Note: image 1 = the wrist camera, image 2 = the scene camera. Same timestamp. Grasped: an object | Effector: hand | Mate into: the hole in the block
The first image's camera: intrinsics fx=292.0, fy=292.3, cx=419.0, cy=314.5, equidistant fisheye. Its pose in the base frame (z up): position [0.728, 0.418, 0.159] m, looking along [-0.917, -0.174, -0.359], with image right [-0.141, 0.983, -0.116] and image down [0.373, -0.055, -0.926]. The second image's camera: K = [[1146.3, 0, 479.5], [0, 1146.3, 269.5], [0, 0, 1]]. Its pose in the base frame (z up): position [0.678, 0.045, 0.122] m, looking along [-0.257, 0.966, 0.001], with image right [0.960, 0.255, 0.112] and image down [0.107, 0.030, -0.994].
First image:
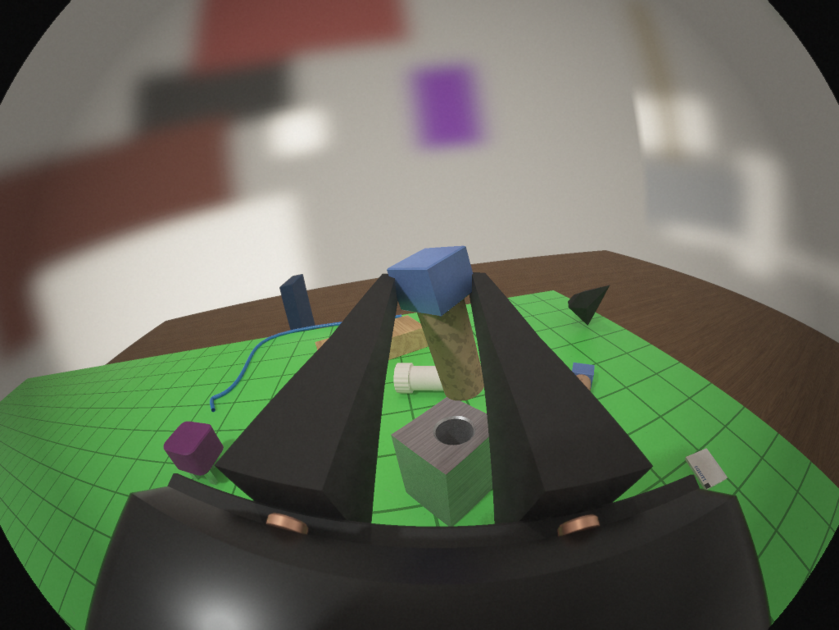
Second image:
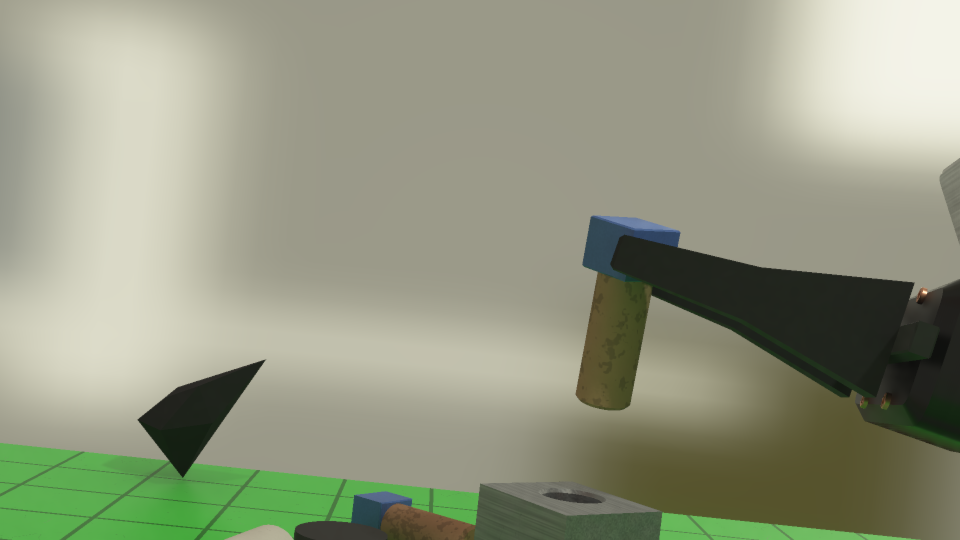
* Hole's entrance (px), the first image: (454, 429)
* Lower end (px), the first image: (464, 388)
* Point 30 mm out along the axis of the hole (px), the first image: (450, 382)
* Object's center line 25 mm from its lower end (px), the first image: (451, 340)
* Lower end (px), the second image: (602, 402)
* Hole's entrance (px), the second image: (572, 495)
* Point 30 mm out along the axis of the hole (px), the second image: (582, 402)
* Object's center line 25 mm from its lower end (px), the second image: (616, 328)
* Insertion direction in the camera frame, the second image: [-0.11, 0.99, 0.00]
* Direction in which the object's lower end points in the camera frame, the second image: [-0.16, 0.97, 0.19]
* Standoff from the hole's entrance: 30.2 mm
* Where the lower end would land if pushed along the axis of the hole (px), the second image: (591, 495)
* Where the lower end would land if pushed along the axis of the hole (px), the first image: (466, 436)
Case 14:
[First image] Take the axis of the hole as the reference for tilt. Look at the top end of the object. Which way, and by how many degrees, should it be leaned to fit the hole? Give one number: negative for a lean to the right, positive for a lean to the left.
-10°
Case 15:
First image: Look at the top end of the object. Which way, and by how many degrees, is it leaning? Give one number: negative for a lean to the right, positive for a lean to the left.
+10°
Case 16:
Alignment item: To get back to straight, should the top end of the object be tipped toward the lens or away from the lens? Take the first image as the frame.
The top end should be tipped 5° away from the lens.
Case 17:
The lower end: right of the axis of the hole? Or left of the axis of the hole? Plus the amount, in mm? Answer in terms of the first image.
5.9 mm right
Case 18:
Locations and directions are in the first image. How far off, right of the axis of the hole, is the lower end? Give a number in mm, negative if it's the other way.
5.9
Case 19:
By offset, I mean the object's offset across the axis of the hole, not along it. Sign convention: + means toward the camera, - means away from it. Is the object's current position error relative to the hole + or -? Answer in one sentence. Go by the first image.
The error is +.
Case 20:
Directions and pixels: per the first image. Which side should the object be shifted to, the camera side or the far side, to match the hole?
The far side, 5.7 mm.
